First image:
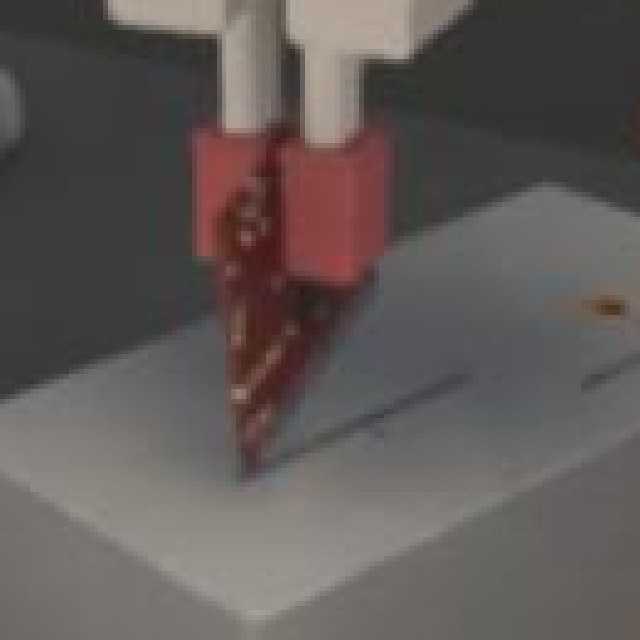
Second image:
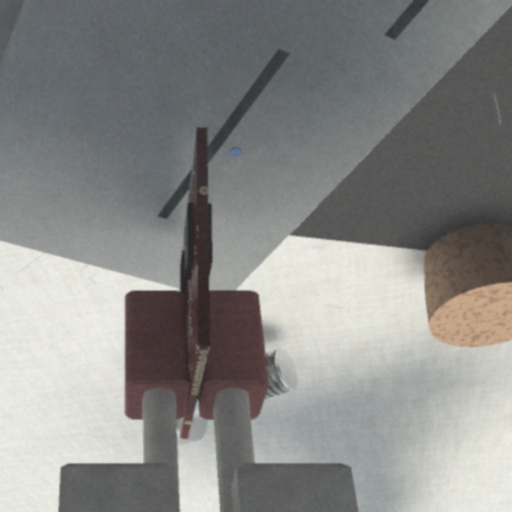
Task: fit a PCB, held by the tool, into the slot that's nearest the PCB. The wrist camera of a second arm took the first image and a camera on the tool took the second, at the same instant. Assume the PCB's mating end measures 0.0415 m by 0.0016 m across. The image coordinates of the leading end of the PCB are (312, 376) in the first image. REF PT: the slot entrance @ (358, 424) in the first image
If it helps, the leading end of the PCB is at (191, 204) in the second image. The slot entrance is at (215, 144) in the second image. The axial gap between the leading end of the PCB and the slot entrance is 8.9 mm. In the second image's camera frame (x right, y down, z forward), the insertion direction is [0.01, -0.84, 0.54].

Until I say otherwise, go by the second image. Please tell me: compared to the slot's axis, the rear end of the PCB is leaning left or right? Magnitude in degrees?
2° left
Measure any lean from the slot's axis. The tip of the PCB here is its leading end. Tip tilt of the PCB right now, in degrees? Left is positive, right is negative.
-2°
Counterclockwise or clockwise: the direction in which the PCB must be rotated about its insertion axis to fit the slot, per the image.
clockwise
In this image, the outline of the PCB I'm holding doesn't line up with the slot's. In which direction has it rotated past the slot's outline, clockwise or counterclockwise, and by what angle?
Counterclockwise, 24°.
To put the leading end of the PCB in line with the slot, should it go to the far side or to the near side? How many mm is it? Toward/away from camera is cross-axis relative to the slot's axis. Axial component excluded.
5 mm to the near side
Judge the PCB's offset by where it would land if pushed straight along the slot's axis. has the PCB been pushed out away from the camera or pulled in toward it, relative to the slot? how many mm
pushed out away from the camera, 5 mm
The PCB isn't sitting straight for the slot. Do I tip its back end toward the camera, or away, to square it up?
Toward
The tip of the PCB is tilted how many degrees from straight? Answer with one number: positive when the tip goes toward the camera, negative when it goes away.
+8°
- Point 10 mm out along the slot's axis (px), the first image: (358, 356)
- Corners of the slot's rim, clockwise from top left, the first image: (232, 476), (463, 371), (475, 376), (243, 482)
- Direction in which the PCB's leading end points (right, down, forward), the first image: [0.13, 0.84, 0.52]
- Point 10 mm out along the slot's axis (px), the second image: (219, 188)
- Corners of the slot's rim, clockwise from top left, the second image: (278, 48), (290, 53), (166, 219), (157, 216)
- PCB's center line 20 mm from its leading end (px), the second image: (192, 310)
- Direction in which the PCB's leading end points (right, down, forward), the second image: [0.03, -0.91, 0.41]
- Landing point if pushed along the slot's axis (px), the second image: (189, 166)
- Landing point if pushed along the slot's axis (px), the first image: (313, 437)
